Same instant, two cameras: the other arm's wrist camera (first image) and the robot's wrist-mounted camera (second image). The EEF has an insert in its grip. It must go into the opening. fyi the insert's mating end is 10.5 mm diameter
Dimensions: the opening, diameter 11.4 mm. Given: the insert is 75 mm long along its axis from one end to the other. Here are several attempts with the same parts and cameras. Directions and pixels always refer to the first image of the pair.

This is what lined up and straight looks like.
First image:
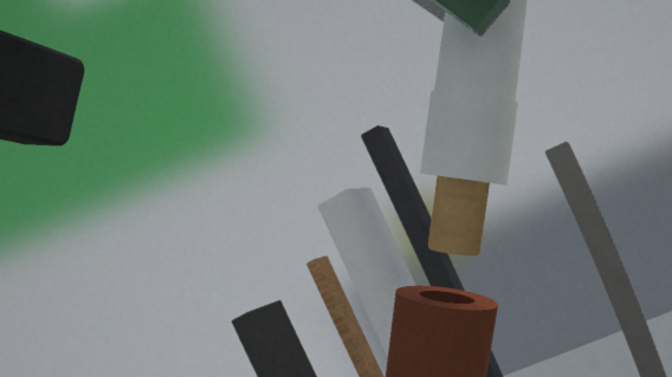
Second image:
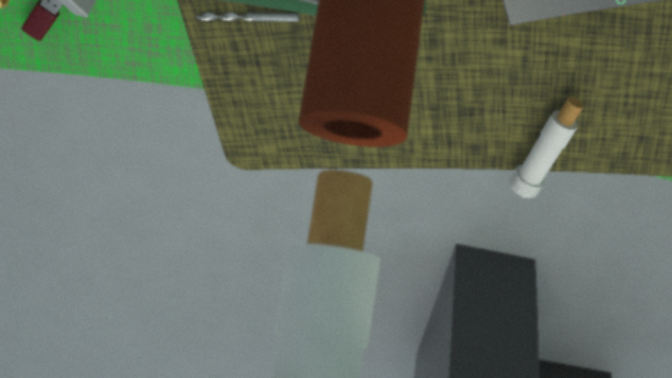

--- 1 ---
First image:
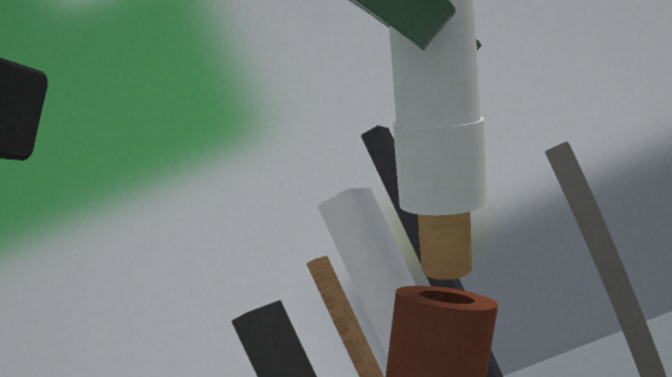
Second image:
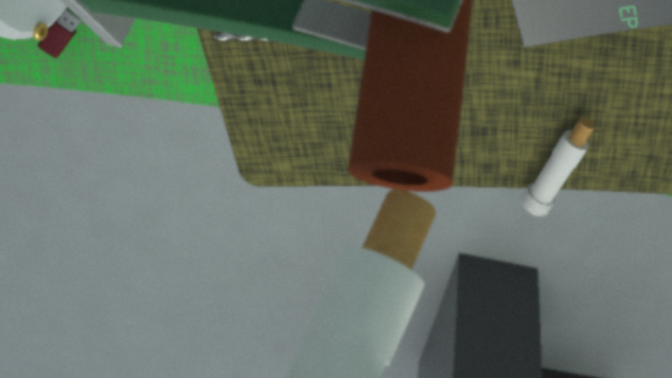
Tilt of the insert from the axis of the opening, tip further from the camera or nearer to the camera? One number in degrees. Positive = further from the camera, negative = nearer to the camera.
14.3
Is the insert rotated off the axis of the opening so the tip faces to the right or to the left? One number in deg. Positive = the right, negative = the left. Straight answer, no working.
10.1
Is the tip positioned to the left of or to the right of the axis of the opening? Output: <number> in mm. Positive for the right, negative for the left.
-0.8
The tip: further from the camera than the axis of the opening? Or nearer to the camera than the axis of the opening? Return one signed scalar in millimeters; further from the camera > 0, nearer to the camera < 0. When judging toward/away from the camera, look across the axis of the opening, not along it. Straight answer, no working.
3.2
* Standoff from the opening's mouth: 5.0 mm

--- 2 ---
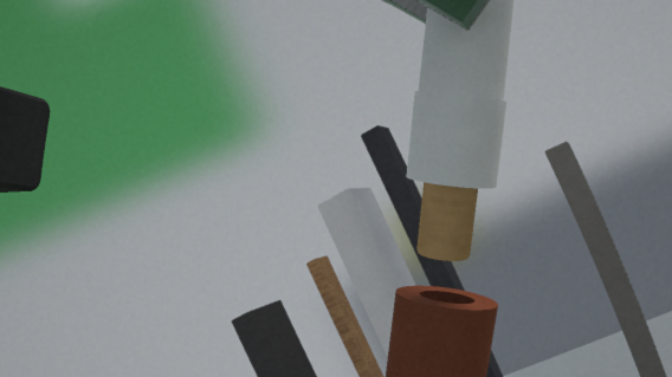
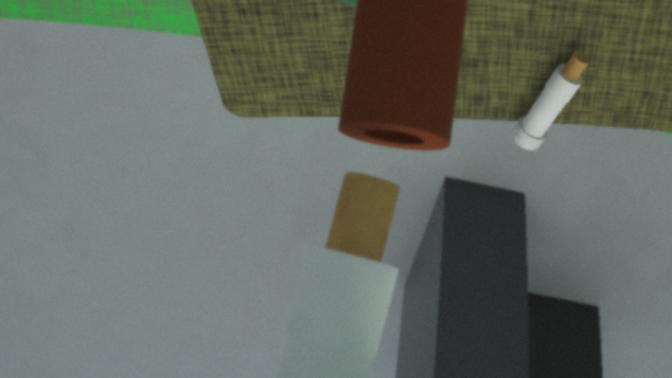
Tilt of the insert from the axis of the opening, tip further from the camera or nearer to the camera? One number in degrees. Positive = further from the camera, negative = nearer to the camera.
5.9
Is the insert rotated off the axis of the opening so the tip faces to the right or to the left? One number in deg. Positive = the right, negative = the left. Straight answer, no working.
1.2
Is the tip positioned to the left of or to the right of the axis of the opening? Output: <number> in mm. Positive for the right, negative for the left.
-2.0
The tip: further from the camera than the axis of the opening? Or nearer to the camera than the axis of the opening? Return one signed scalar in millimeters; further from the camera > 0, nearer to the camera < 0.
-2.5
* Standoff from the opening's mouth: 8.8 mm

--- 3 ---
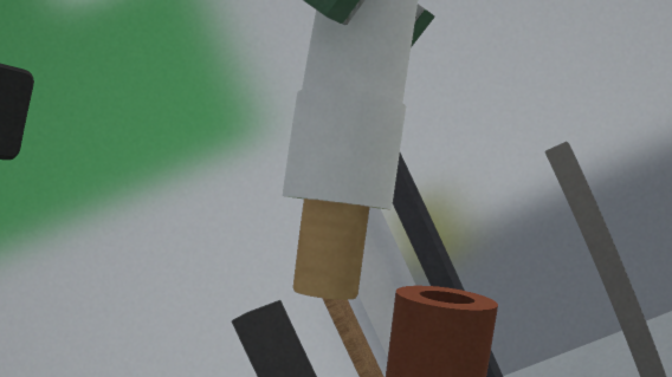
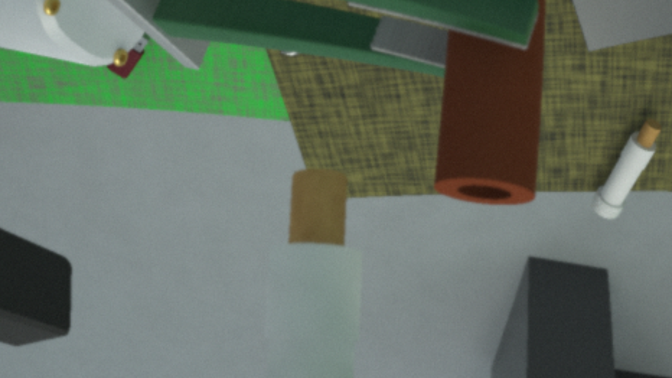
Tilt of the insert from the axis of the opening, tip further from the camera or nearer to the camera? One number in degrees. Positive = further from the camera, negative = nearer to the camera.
-4.5
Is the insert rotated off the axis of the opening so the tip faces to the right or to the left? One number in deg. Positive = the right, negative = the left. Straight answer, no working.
-0.9
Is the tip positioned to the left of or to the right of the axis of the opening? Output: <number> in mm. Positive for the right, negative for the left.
-21.7
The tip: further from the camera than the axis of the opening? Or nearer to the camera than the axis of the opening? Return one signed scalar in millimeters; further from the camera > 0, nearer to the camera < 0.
-27.0
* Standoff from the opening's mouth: 3.4 mm
